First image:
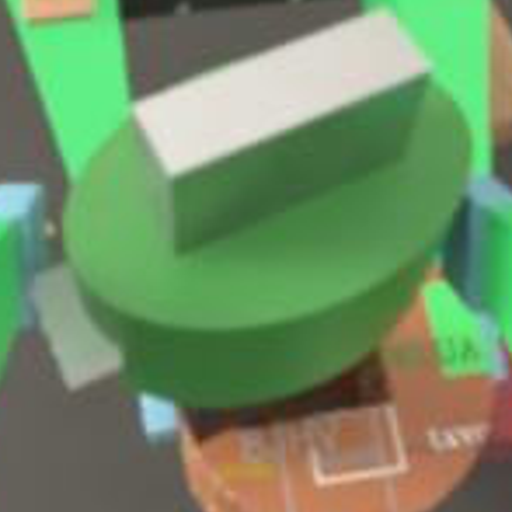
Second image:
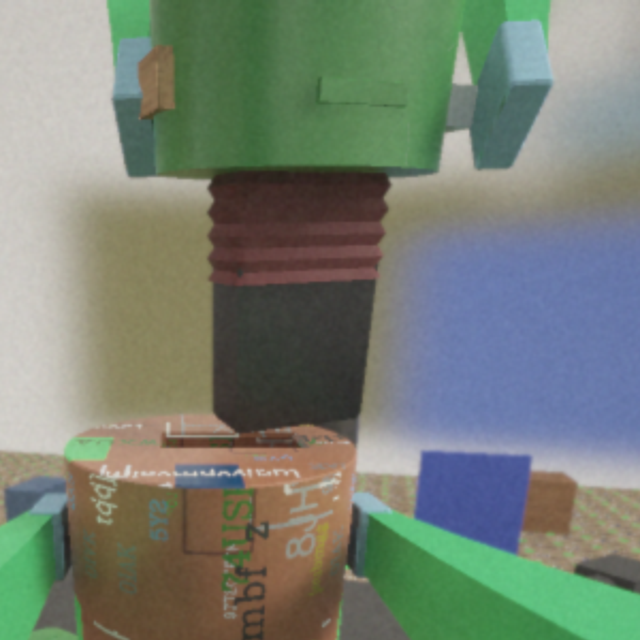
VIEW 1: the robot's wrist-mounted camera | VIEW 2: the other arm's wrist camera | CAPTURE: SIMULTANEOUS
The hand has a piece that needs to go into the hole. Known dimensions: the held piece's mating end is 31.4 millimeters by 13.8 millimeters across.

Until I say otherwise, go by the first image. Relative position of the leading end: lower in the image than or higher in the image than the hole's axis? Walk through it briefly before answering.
Leading end at [251, 383], hole at [309, 382]
Gap along the axis ≈ 5.2 mm
Pushed straight in, it lands at [250, 390]
Its miss has a component of 8.2 px down in the image
Scale that way ≈ 4.78 px/mm
Offset = 8.2 / 4.78 = 1.7 mm
Answer: Lower

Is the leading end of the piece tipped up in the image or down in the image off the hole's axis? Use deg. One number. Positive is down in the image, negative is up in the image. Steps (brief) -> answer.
Leading end at [251, 383]
50 mm back along its center line: [264, 270]
If it were straight, that would be at [263, 300]
The difference has a component of 30.5 px up in the image
At about 6.05 px/mm, that's 30.5 / 6.05 = 5.0 mm
Its rear end leans asin(5.0 / 50) = 6° that way, so its leading end points down in the image
Answer: 6

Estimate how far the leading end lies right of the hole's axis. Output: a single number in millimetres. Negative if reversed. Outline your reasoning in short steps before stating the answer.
Leading end at [251, 383], hole at [309, 382]
Gap along the axis ≈ 5.2 mm
Pushed straight in, it lands at [250, 390]
Its miss has a component of 59.1 px left
Scale that way ≈ 4.83 px/mm
Offset = 59.1 / 4.83 = 12.2 mm
Answer: -12.2

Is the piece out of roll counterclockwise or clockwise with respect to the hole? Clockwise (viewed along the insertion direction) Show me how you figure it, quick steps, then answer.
Across its leading end, its midline runs from [184, 415] to [315, 352]
Matched to the hole, that would run from [178, 394] to [324, 373]
So it's rolled about 18° counterclockwise
Answer: Counterclockwise

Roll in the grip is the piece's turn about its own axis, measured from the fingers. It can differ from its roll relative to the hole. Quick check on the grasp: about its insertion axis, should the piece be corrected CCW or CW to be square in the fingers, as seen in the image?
CW

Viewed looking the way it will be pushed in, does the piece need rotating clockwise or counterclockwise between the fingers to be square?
clockwise
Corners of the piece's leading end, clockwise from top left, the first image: [170, 387], [300, 326], [332, 379], [199, 445]
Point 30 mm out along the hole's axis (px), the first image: [324, 338]
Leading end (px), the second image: [285, 418]
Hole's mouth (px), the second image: [232, 439]
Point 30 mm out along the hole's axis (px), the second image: [235, 305]
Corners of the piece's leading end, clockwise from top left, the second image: [215, 417], [326, 404], [356, 418], [238, 434]
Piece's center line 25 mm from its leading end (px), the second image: [292, 305]
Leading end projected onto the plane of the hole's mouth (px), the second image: [284, 439]

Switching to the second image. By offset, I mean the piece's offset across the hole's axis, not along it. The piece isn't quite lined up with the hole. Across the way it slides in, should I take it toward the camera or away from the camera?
toward

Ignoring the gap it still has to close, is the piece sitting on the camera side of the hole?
No

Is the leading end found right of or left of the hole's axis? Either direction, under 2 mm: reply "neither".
Right

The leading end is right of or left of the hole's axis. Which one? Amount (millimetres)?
12.3 mm right
